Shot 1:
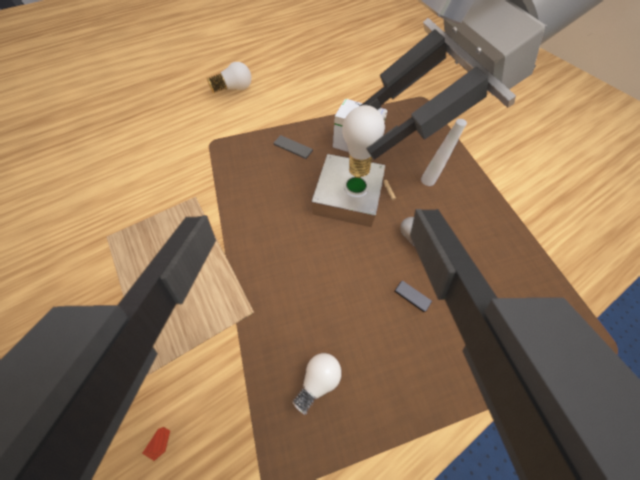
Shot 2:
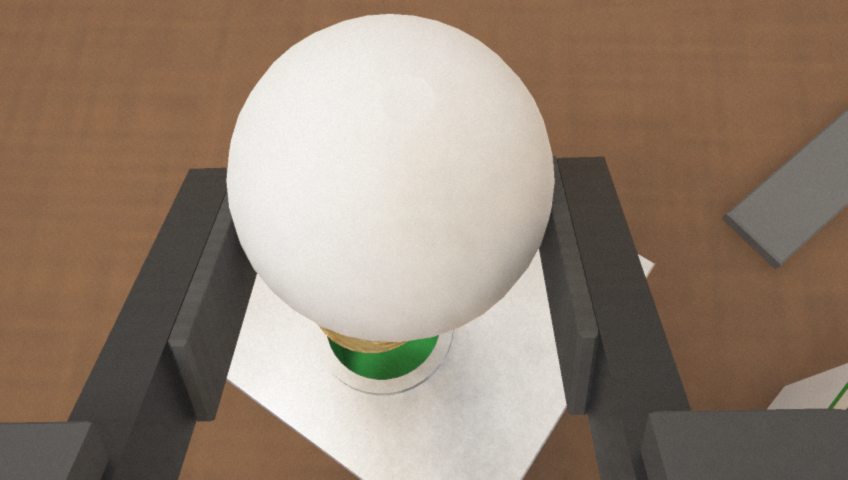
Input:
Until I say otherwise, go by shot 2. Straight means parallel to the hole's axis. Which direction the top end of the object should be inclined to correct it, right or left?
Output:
It should be inclined to the left.
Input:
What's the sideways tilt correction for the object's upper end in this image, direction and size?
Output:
Left, 9.3°
